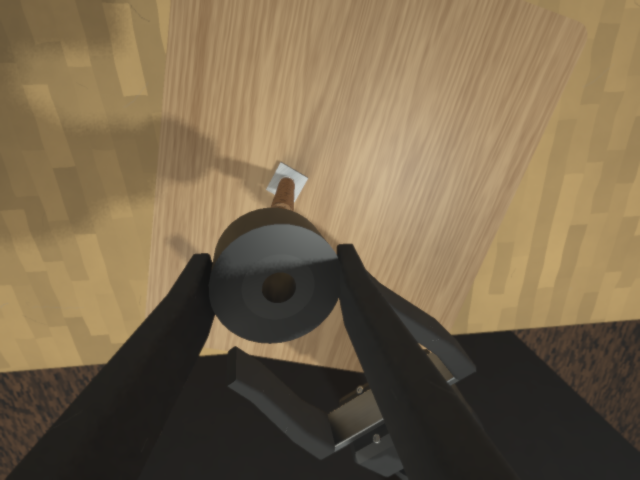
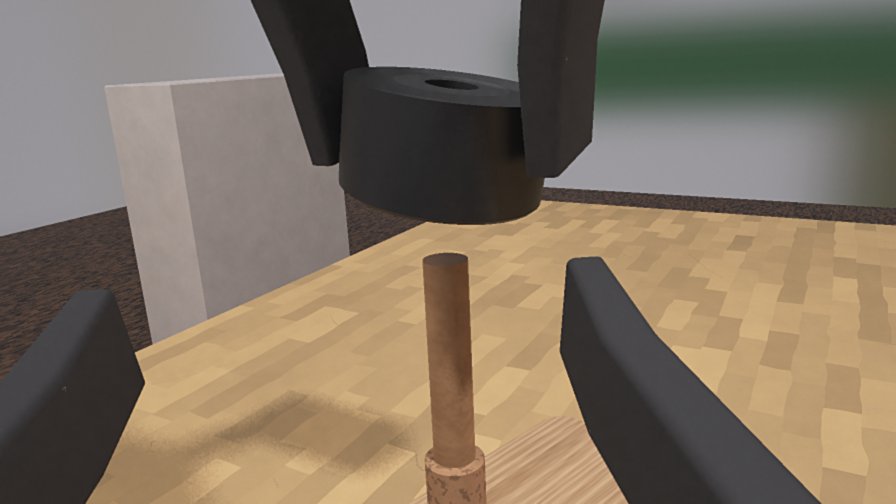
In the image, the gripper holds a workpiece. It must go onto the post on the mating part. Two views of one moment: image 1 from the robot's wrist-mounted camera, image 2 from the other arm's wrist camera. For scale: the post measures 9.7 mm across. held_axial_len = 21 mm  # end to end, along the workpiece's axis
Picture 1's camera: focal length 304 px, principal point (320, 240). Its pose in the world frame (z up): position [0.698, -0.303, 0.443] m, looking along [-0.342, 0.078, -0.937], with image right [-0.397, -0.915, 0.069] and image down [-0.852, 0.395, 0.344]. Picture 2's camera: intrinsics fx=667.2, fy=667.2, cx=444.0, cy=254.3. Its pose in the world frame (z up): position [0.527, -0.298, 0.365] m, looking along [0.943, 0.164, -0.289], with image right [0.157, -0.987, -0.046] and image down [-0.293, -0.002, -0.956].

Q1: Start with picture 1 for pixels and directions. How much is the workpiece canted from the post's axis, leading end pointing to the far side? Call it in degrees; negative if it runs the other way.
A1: 2.5
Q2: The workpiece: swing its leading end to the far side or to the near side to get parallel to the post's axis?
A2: near side
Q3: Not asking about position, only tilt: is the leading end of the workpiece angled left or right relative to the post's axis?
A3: left
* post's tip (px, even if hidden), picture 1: (275, 245)
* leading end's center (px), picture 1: (271, 260)
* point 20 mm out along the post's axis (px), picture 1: (271, 265)
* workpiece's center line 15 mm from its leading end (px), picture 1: (276, 278)
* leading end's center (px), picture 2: (439, 190)
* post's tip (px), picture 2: (445, 259)
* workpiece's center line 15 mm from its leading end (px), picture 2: (448, 117)
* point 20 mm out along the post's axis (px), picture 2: (440, 165)
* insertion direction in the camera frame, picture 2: [0.05, 0.96, 0.29]
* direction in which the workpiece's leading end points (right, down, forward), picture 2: [-0.11, 0.92, 0.38]
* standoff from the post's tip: 15 mm
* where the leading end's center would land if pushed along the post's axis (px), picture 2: (443, 259)
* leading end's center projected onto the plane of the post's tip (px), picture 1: (274, 246)
